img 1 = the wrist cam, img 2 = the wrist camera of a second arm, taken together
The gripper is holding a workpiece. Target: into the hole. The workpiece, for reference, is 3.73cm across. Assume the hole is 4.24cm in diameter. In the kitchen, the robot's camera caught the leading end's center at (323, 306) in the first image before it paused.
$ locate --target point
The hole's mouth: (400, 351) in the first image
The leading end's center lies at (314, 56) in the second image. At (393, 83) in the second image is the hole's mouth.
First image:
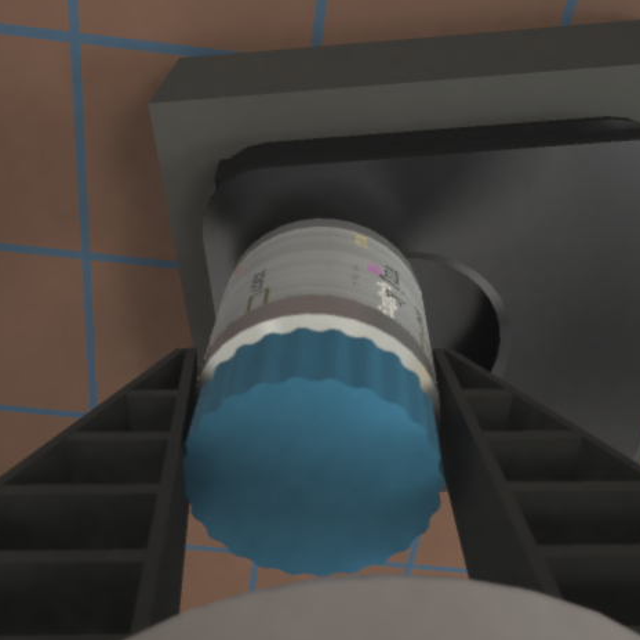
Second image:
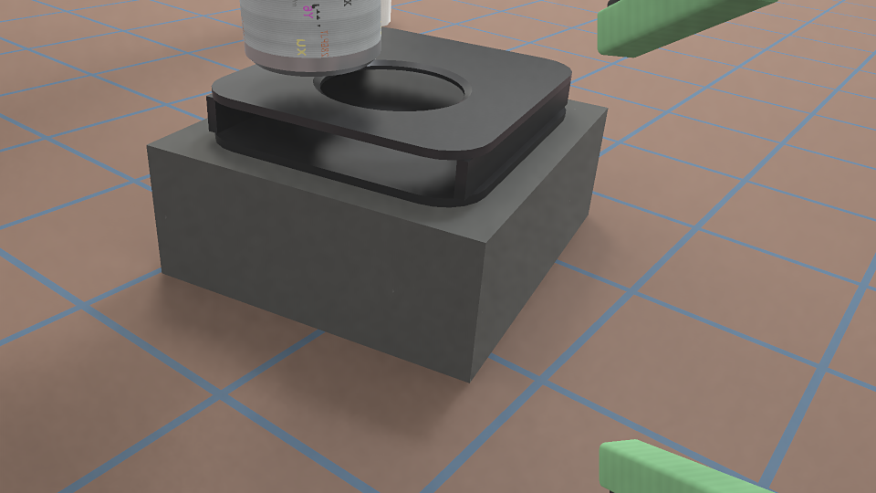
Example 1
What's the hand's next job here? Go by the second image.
Tilt the workpiece's back end 2° to the right and 2° further from the camera, pivoting on its leading end. Move the workpiece 23 mm to the right and 5 mm further from the camera. Then guide it straight in.
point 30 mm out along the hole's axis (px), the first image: (418, 442)
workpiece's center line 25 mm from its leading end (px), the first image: (317, 380)
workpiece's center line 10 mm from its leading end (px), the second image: (312, 20)
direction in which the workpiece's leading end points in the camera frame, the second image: [-0.03, 0.85, 0.53]
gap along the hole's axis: 9 mm
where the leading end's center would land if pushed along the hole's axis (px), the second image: (314, 85)
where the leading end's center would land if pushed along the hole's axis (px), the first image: (322, 285)
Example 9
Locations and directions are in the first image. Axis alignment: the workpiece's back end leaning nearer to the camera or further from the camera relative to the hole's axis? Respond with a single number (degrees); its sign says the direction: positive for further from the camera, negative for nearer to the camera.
-1
